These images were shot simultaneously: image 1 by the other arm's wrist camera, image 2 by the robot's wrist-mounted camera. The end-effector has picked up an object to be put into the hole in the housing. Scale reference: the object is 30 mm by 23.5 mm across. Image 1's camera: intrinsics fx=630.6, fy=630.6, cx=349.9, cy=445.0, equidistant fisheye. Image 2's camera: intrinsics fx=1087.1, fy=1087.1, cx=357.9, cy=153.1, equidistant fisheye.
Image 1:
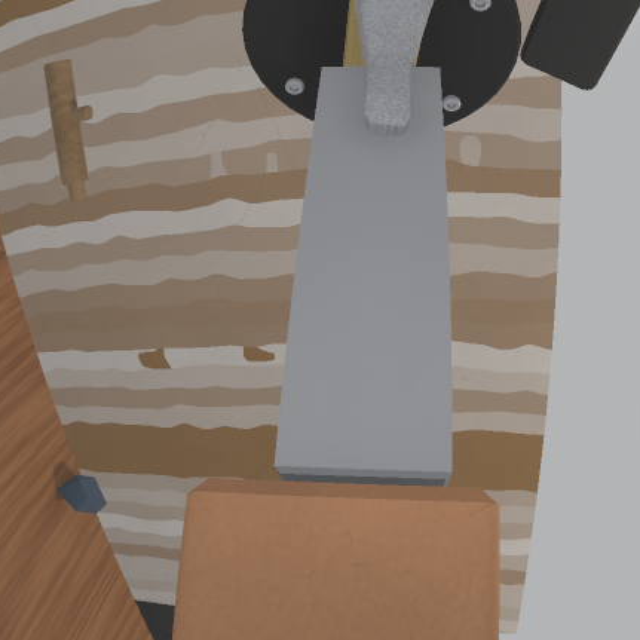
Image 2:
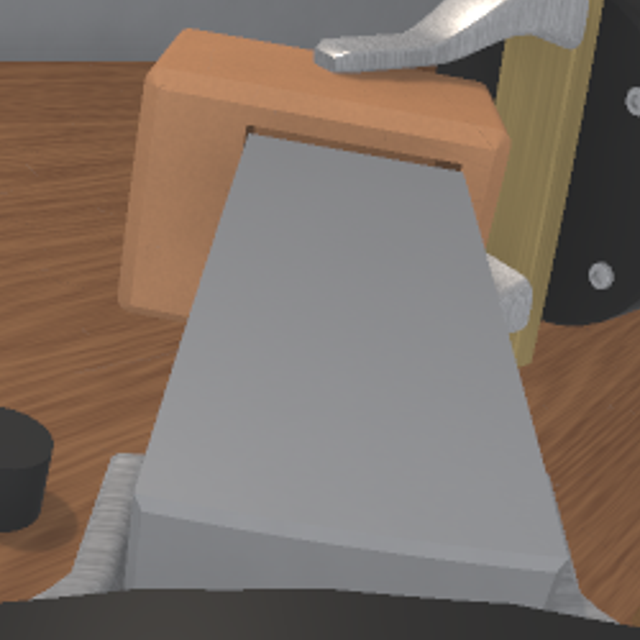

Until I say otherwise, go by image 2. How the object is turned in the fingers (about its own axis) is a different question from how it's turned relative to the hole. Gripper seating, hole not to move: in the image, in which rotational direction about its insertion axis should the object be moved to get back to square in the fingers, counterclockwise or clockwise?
Counterclockwise
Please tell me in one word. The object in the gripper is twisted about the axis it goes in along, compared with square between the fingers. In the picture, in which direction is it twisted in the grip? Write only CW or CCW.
CW
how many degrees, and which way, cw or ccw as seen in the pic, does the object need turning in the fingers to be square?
8° ccw
